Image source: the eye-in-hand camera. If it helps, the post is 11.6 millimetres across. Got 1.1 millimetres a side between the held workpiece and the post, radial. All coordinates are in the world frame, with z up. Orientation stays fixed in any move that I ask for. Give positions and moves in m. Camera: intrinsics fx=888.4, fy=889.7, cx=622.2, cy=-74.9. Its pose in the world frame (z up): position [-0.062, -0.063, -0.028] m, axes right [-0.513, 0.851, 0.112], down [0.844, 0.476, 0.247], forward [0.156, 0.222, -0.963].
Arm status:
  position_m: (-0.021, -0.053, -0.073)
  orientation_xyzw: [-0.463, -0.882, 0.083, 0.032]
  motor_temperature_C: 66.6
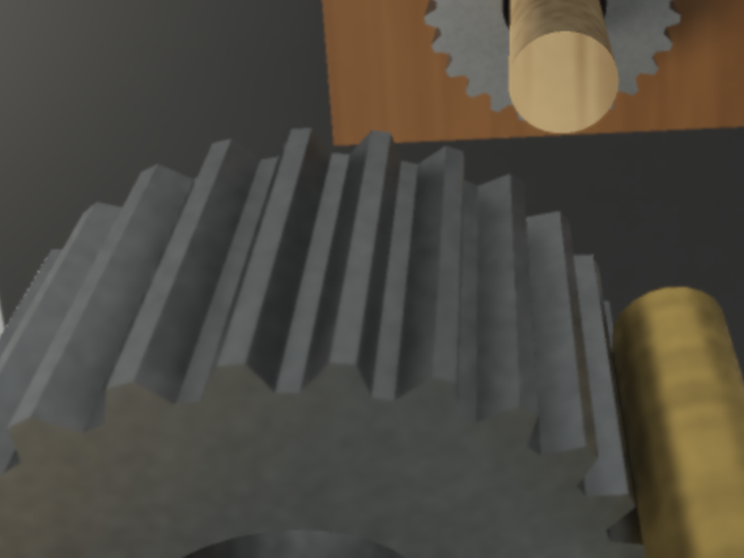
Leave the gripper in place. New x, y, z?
(-0.021, -0.053, -0.073)

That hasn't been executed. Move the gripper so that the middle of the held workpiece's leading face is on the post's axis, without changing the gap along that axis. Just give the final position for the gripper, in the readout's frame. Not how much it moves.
(-0.029, -0.039, -0.073)
